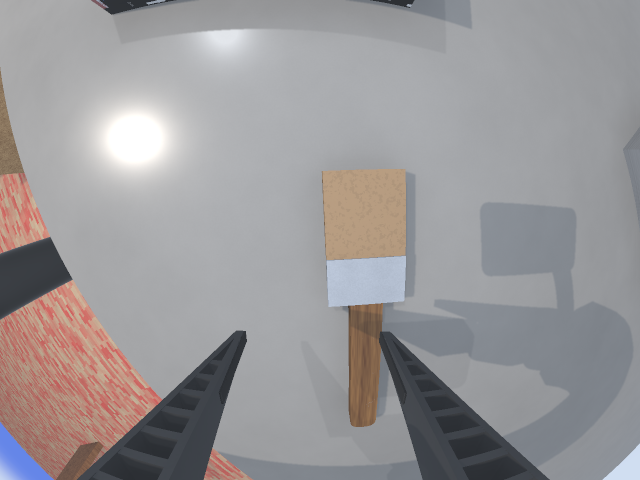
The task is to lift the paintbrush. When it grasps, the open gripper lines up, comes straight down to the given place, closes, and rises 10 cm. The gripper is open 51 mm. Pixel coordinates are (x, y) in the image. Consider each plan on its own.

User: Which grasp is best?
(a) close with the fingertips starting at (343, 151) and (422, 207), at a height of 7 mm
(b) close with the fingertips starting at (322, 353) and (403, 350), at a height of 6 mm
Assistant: (b)

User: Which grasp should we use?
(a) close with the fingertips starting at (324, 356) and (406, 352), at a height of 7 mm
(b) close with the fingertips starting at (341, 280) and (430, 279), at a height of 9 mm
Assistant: (a)

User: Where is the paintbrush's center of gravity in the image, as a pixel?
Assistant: (365, 298)

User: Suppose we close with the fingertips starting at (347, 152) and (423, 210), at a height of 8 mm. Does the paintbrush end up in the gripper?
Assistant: No.

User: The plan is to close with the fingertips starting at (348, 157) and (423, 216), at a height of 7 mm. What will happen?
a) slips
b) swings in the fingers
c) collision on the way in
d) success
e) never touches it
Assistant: a

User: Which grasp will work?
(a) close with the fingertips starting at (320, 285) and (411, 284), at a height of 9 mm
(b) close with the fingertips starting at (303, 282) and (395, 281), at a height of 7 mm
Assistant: (a)

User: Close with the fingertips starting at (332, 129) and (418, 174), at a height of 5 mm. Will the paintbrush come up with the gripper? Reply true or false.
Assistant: false

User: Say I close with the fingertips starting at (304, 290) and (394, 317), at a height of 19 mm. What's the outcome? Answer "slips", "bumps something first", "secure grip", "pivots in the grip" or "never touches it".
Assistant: never touches it
